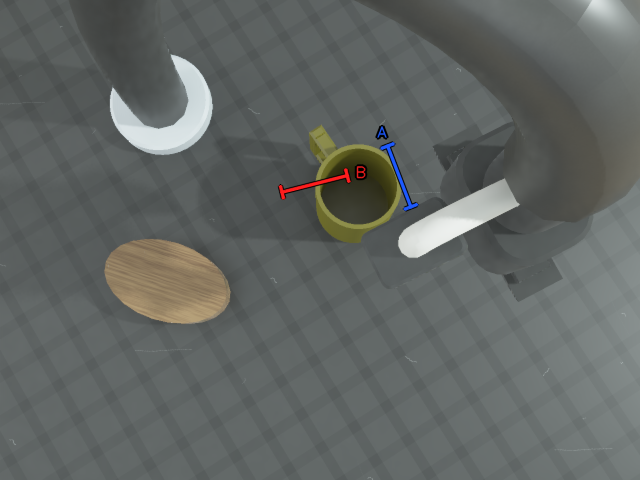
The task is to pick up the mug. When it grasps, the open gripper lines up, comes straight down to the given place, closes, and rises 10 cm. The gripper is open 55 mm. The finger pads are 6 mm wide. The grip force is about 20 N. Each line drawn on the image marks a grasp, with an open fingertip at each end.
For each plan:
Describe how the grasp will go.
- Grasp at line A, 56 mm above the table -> It slips out as the fingers close.
